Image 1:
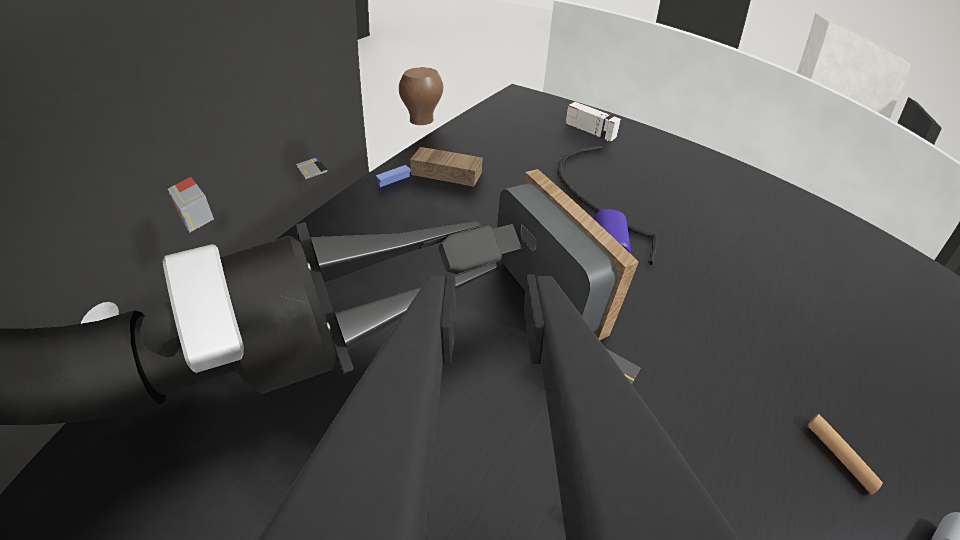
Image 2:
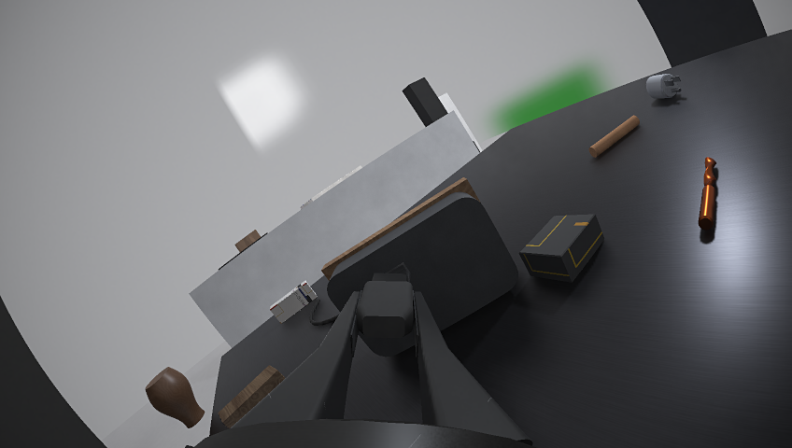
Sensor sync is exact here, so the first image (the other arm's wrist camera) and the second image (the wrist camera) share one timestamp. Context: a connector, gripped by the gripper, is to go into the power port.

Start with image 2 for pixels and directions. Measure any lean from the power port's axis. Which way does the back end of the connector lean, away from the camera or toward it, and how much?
Toward the camera, 2 degrees.

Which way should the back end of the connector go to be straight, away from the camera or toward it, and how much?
Away from the camera, 2 degrees.

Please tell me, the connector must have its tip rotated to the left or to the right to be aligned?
To the left.

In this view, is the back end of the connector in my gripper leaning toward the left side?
Yes

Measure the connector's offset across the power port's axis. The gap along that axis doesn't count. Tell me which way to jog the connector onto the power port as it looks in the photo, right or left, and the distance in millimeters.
Right, 2 millimeters

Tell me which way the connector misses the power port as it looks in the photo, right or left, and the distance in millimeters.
Left, 2 millimeters

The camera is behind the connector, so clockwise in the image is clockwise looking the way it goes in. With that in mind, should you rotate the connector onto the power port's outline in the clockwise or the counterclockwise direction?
Rotate it in the counterclockwise direction.

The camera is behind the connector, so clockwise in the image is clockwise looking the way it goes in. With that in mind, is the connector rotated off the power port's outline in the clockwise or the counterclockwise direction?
It's rotated off in the clockwise direction.

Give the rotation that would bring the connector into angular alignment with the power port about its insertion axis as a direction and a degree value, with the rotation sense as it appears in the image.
anticlockwise 33 deg

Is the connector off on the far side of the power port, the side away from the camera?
No

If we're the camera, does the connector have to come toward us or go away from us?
away from us

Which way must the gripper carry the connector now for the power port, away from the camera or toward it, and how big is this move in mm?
Away from the camera, 3 mm.
